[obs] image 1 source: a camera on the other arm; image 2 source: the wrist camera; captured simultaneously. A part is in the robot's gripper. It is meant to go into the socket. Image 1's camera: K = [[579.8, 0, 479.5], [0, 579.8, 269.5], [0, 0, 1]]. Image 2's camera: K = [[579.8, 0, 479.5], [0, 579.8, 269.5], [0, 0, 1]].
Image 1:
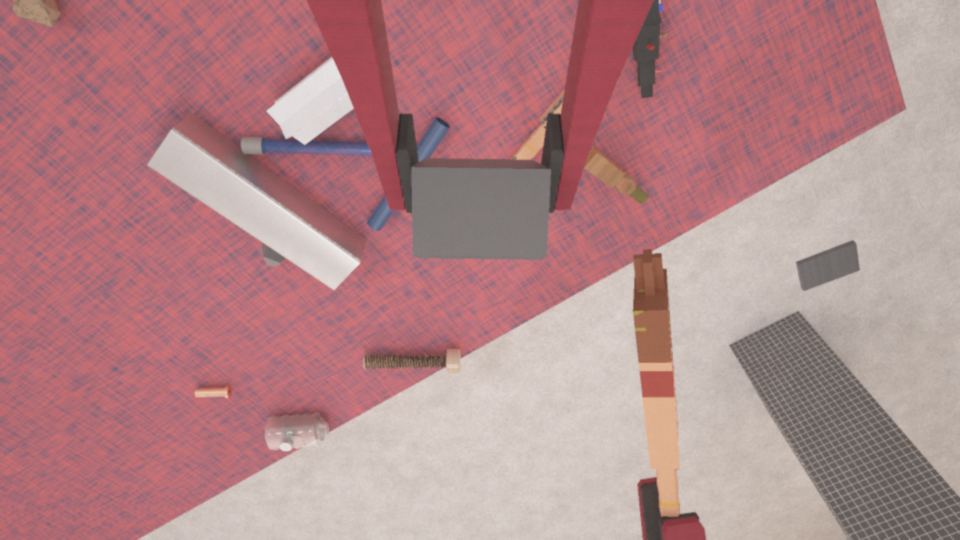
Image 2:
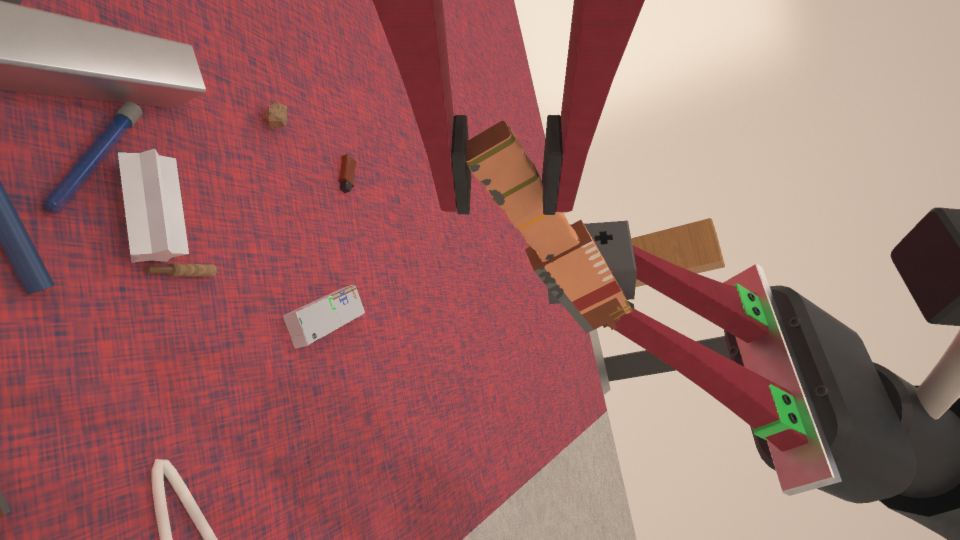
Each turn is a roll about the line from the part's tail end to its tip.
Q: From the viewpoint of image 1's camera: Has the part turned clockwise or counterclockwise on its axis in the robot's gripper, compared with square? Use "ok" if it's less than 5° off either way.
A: Clockwise
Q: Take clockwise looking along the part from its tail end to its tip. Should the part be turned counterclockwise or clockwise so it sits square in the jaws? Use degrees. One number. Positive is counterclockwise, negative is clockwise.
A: -20
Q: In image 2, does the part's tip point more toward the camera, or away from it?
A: Away
